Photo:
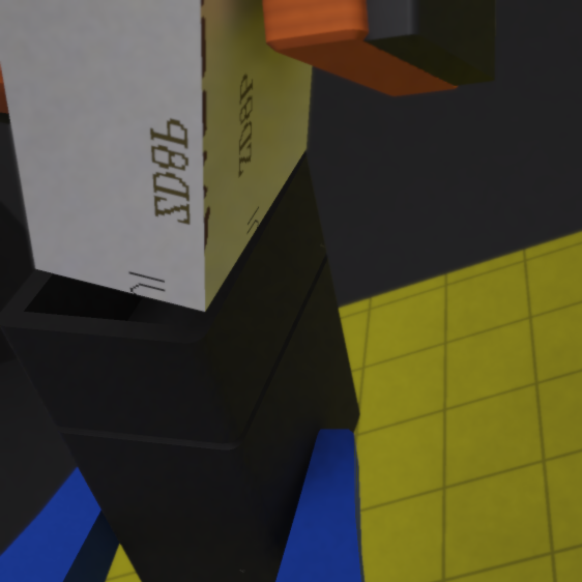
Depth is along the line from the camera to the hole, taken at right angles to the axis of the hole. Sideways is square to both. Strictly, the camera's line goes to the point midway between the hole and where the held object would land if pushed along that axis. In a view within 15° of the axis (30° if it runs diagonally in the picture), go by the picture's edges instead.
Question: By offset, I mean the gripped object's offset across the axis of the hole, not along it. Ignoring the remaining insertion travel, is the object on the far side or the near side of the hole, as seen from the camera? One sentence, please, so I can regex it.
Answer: It is on the near side.

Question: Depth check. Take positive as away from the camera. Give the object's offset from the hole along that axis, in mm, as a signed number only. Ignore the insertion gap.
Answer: -13.5

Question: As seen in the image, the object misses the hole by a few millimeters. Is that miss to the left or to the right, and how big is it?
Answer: To the right, 2.3 mm

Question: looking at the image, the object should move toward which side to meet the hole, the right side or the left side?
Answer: the left side

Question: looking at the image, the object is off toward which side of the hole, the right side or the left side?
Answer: the right side

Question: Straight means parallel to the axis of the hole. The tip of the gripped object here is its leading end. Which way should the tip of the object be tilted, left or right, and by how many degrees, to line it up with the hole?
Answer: Right, 12 degrees
